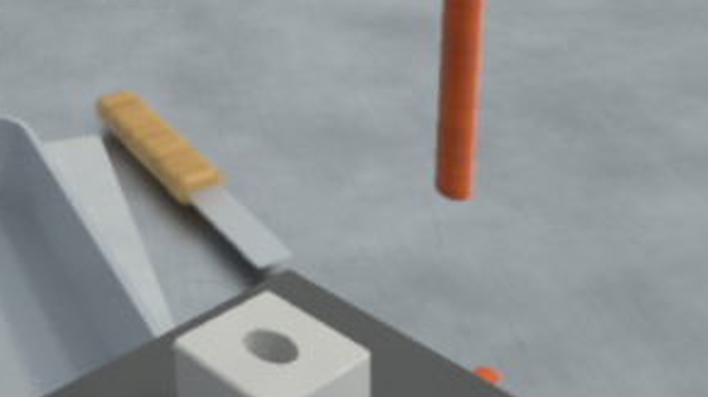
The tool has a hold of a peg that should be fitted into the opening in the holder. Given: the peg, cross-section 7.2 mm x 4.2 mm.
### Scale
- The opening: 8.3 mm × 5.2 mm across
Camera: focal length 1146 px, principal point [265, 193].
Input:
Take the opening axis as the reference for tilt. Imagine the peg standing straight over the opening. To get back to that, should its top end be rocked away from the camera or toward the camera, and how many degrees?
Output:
Toward the camera, 2 degrees.
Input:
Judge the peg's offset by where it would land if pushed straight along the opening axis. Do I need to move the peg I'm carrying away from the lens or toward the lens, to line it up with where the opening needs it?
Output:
I need to move it toward the lens.
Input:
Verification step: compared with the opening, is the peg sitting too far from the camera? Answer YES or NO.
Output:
YES
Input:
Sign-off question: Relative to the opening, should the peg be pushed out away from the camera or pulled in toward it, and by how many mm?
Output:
In toward the camera, 26.0 mm
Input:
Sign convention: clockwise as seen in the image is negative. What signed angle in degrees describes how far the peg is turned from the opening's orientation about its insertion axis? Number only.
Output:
-27
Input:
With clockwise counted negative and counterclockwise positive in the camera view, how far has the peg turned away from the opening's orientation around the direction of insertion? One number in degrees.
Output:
-27°
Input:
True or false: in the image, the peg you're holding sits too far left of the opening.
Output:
False
